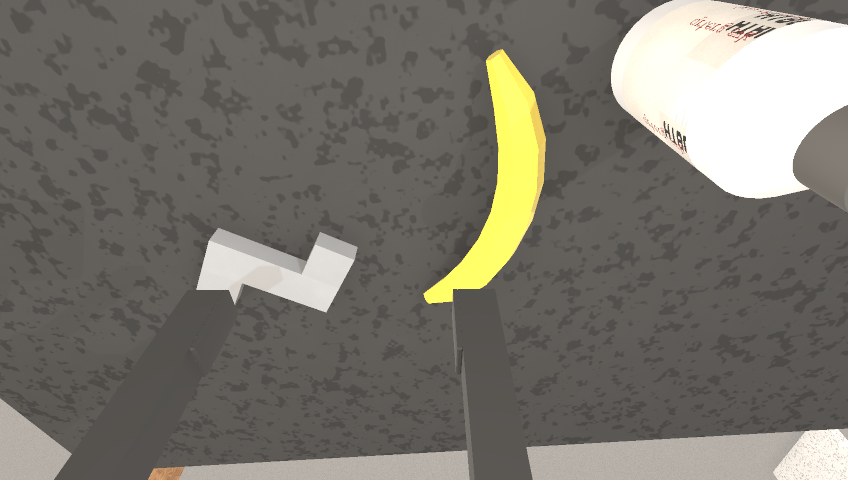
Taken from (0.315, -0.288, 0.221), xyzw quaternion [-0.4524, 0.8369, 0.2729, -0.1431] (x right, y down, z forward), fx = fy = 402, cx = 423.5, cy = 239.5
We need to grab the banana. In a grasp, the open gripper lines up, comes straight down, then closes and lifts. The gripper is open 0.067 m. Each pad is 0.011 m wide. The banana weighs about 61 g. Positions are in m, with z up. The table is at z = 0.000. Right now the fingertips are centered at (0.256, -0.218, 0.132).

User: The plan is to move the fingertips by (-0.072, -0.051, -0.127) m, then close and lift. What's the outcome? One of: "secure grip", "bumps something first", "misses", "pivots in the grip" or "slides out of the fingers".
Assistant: secure grip
